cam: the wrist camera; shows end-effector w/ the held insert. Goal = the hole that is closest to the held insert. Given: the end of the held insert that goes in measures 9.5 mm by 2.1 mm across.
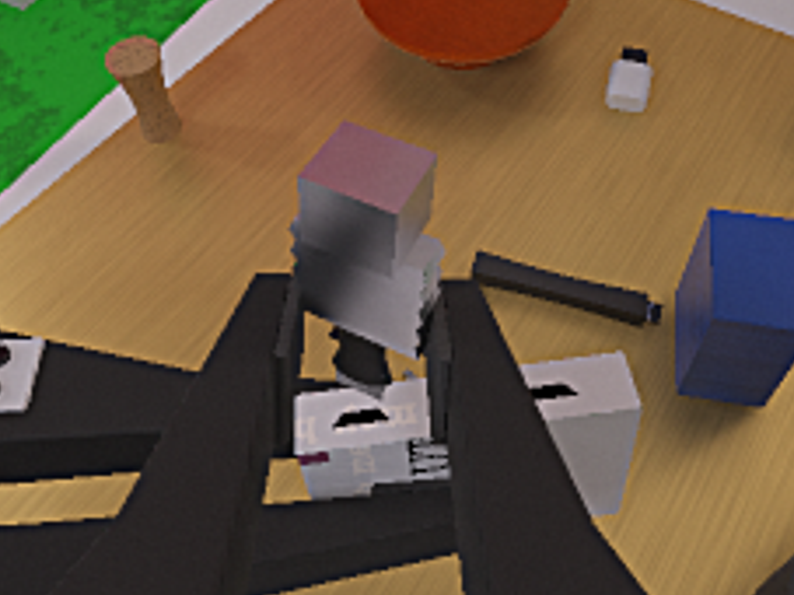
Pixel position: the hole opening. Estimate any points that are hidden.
[360, 417]

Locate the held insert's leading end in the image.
[361, 386]

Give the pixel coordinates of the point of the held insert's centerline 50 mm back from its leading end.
[368, 190]

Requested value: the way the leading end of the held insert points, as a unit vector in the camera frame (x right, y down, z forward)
[-0.07, 0.73, 0.68]

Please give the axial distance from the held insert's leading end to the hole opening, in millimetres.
11 mm

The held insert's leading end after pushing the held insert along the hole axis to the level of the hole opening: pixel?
[368, 419]

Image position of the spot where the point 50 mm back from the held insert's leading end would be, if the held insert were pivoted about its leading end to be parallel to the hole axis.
[322, 187]

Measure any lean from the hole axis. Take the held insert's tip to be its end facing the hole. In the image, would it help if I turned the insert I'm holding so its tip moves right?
Yes

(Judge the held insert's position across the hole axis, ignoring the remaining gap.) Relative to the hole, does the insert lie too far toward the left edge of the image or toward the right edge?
It lies too far toward the right edge.

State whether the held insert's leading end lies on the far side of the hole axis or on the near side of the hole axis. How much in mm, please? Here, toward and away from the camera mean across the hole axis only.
near side, 1 mm

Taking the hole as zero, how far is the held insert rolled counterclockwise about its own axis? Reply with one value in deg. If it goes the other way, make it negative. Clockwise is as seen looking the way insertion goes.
-31

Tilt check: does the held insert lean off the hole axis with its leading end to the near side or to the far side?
far side
